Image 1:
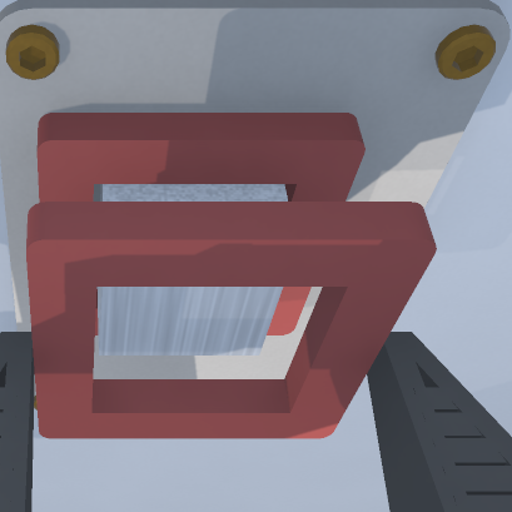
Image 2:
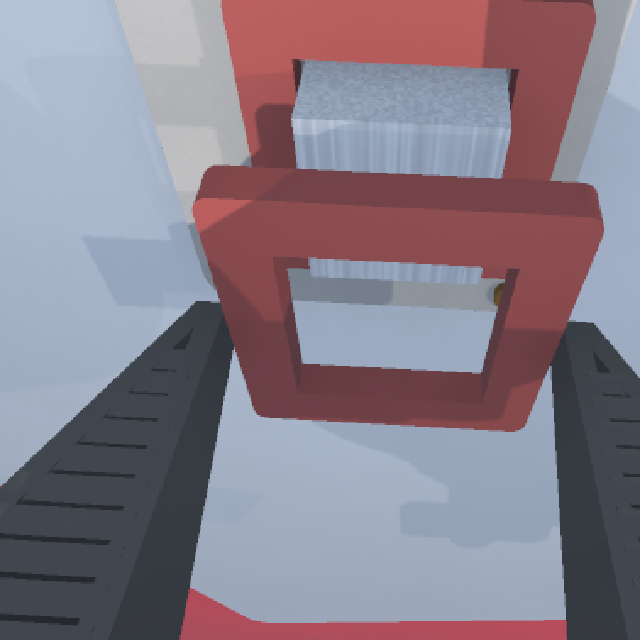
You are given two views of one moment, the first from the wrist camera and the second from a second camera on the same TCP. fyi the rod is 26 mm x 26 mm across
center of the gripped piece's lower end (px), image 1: [200, 320]
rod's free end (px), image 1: [188, 306]
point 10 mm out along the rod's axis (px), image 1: [194, 362]
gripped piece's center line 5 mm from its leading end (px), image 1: [204, 351]
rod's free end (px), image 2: [397, 212]
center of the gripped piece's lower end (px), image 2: [394, 308]
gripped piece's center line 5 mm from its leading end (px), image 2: [392, 335]
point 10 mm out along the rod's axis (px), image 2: [393, 265]
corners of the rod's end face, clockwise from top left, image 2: [291, 118], [511, 128], [479, 285], [310, 276]
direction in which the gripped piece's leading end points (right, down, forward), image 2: [0.06, -0.84, 0.54]
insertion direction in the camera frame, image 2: [0.06, -0.84, 0.54]
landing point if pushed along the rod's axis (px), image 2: [397, 260]
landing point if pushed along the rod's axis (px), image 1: [194, 266]
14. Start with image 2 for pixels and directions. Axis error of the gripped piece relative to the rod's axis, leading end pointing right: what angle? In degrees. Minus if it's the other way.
0
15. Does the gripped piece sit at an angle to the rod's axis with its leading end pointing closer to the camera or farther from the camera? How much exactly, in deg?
0 degrees
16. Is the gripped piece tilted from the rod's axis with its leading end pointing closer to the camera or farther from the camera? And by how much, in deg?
0 degrees
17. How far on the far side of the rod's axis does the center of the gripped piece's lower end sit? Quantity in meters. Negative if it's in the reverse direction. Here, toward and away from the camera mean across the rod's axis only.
+0.009
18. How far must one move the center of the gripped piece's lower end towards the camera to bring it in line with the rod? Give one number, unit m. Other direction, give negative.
+0.009
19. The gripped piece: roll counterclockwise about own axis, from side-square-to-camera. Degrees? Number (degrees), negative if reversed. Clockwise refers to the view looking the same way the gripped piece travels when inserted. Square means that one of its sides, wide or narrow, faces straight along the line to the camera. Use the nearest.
+1
